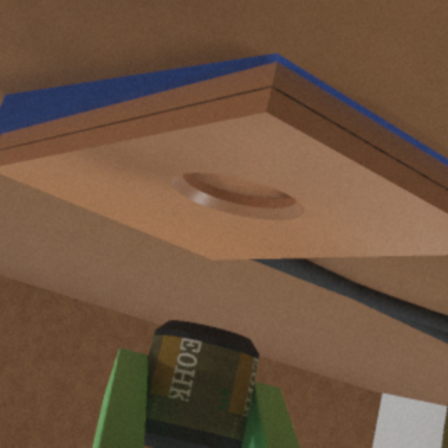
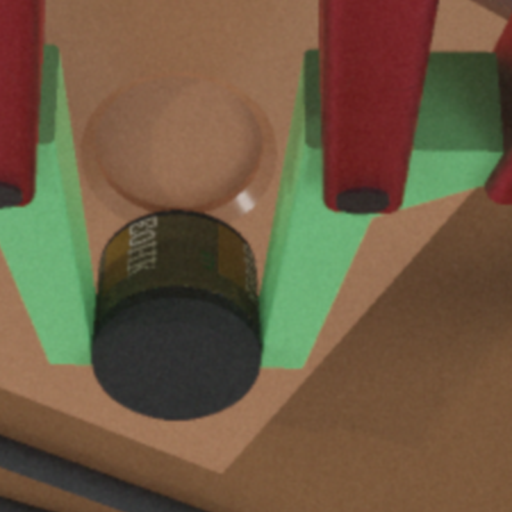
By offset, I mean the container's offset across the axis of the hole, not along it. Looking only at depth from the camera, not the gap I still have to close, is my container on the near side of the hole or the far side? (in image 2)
It's on the near side.
